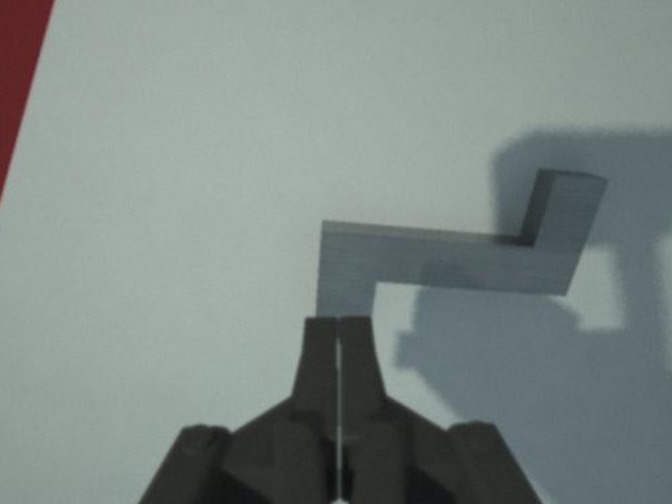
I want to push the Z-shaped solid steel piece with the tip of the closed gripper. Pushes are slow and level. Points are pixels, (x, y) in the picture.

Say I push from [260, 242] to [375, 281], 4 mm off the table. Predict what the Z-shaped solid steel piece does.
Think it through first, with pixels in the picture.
In the picture, it goes mostly right.
The center of mass is at [444, 258].
The push's line passes below the center of mass.
Pushing right, below the center of mass, turns it counterclockwise.
Answer: It slides, and turns counterclockwise by about 15° (seen from above).
